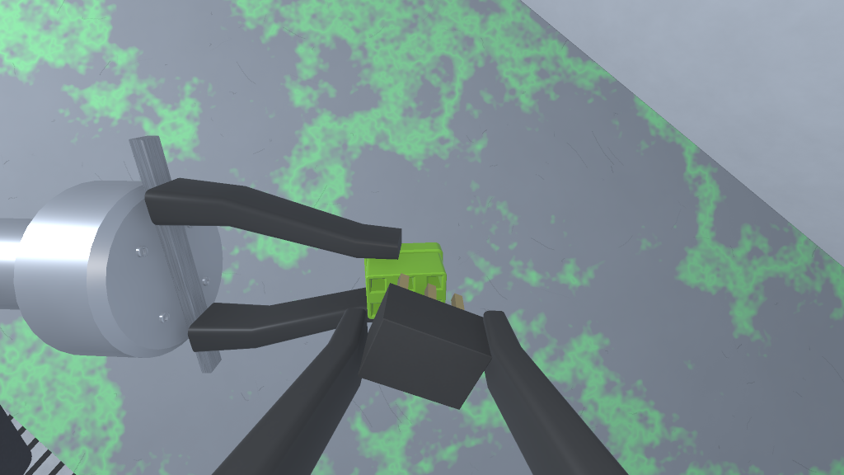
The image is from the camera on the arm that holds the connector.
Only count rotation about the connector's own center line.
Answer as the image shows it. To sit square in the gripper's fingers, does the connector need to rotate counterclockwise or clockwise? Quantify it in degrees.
22° counterclockwise

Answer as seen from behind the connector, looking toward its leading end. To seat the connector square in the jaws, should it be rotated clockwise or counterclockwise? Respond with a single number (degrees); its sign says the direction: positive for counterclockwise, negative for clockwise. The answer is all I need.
22
